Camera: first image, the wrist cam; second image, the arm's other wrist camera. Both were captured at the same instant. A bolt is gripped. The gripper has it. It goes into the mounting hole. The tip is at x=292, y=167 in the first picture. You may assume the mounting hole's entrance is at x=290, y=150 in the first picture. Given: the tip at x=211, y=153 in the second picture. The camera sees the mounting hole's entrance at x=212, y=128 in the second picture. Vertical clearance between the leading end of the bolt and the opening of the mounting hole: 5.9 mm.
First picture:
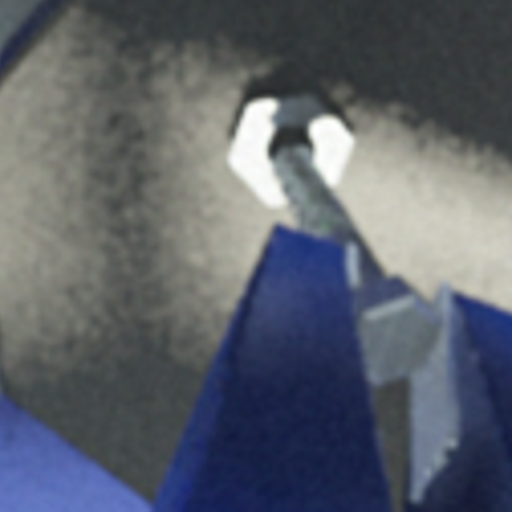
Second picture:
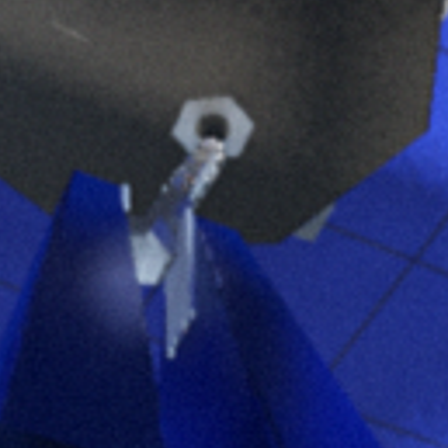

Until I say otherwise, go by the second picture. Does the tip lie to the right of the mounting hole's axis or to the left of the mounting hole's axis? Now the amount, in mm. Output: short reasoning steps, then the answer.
Tip at x=211, y=153, mounting hole at x=212, y=128
Gap along the axis ≈ 5.9 mm
Pushed straight in, it lands at x=211, y=131
Its miss has a component of 1.4 px to the left
Scale that way ≈ 6.54 px/mm
Offset = 1.4 / 6.54 = 0.2 mm
Answer: 0.2 mm left

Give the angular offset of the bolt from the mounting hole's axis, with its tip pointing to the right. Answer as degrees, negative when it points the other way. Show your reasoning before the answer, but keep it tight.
Tip at x=211, y=153
30 mm back along its center line: x=141, y=252
If it were straight, that would be at x=209, y=285
The difference has a component of 67.4 px to the left
At about 7.88 px/mm, that's 67.4 / 7.88 = 8.6 mm
Its back end leans asin(8.6 / 30) = 17° that way, so its tip points to the right
Answer: 17

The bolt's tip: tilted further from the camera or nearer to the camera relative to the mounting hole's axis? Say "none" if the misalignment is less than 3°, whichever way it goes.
Further
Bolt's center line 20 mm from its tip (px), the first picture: x=354, y=271
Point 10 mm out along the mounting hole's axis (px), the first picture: x=289, y=187
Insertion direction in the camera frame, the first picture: [-0.04, -0.37, 0.93]
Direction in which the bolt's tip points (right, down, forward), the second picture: [0.33, -0.41, 0.85]
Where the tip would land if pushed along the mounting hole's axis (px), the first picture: x=292, y=146

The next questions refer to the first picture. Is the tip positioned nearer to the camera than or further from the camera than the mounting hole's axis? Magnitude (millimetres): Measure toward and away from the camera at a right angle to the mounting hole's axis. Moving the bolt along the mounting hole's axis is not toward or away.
0.5 mm nearer

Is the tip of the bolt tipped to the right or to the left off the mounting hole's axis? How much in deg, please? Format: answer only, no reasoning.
17° left

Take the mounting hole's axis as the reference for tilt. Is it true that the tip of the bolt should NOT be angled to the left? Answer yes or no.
yes
